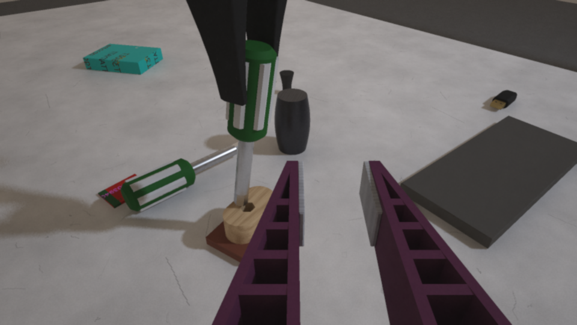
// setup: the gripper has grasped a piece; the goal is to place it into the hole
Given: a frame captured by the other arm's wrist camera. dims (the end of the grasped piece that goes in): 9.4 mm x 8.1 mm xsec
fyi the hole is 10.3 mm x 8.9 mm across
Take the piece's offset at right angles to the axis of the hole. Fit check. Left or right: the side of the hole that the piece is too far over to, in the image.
Left

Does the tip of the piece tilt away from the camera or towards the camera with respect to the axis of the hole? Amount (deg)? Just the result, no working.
0°

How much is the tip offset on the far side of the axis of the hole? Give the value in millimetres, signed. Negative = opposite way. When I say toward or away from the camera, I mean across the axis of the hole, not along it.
3

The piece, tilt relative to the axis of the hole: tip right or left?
left

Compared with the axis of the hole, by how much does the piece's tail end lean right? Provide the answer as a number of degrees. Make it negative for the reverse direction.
9
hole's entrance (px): [247, 207]
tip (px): [240, 202]
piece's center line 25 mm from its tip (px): [243, 172]
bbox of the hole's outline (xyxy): [240, 202, 254, 211]
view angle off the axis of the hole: 47°
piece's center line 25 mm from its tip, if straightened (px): [237, 172]
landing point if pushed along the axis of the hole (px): [240, 204]
